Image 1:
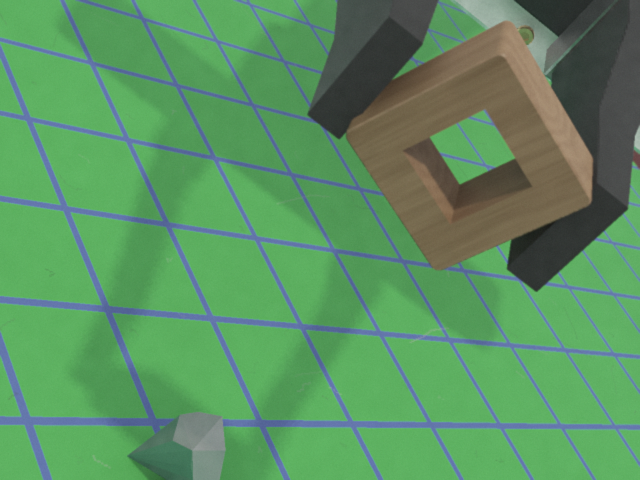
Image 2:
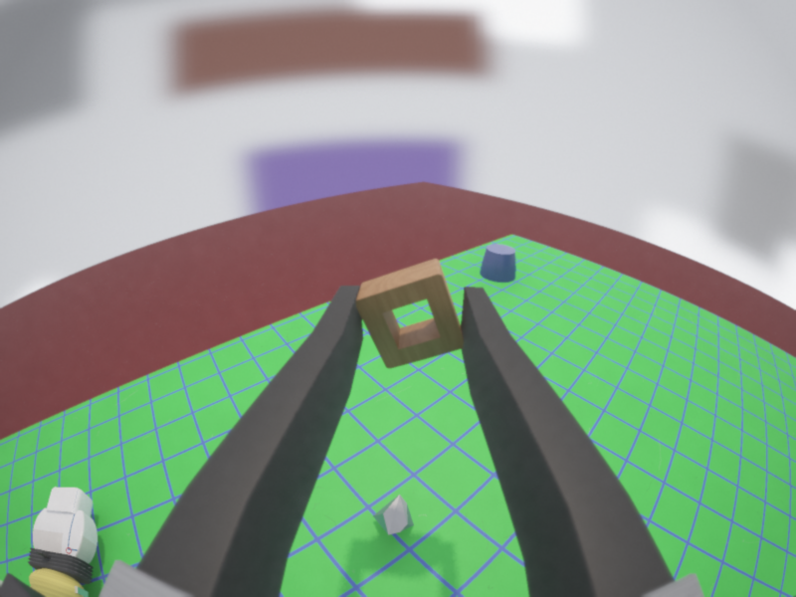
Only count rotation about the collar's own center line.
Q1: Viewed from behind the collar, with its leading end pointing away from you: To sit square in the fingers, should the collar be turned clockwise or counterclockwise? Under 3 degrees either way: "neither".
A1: Clockwise
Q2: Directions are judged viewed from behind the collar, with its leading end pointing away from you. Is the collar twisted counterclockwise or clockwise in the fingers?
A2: Counterclockwise
